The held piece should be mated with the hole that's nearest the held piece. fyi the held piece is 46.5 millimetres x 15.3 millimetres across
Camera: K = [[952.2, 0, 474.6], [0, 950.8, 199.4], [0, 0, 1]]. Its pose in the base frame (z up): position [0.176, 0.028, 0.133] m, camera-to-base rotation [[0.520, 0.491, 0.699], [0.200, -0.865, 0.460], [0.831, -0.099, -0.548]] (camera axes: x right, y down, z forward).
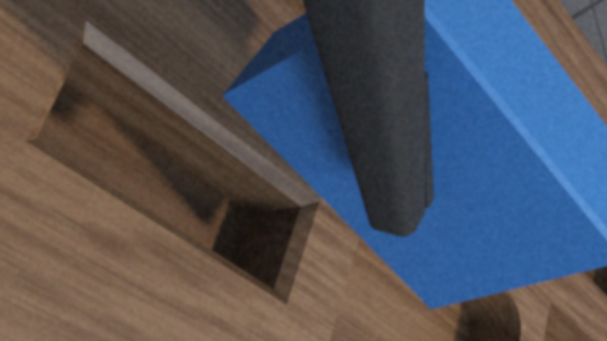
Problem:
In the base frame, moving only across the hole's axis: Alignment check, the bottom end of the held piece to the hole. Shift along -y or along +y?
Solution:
-y

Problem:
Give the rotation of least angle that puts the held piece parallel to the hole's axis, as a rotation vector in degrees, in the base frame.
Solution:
[4, 11, 0]

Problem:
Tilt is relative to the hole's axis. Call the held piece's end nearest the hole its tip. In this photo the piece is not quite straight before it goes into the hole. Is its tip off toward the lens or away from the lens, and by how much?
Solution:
Away from the lens, 6°

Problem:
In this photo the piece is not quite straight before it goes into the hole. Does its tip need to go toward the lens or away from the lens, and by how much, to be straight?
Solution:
Toward the lens, 6°

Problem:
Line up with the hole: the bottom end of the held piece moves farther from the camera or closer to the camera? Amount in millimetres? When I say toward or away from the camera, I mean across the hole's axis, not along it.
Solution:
closer, 13.2 mm

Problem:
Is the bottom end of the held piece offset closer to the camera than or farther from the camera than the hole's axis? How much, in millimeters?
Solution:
farther, 13.2 mm

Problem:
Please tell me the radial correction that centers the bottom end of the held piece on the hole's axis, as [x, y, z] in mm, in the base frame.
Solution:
[-12.9, -4.9, 0.0]

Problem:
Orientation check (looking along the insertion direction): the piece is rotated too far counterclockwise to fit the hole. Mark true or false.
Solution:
False

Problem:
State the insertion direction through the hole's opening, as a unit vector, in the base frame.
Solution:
[0.00, 0.00, -1.00]

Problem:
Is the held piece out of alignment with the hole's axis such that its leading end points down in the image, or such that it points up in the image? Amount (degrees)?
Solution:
down, 10°

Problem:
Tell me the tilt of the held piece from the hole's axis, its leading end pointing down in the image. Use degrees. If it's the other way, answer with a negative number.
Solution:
10

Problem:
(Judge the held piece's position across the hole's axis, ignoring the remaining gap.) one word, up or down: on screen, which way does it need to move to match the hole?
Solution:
up

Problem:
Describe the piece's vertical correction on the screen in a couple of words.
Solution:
Move it up
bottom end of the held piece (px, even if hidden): (352, 176)
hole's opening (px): (195, 175)
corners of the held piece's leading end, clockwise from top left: (272, 39), (457, 241), (426, 304), (225, 97)
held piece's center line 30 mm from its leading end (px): (497, 117)
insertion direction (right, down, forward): [-0.83, 0.10, 0.55]
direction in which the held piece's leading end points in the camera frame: [-0.73, 0.25, 0.64]
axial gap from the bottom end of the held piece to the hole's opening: 19.6 mm
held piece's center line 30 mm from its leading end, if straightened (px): (519, 151)
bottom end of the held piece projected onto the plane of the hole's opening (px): (262, 189)
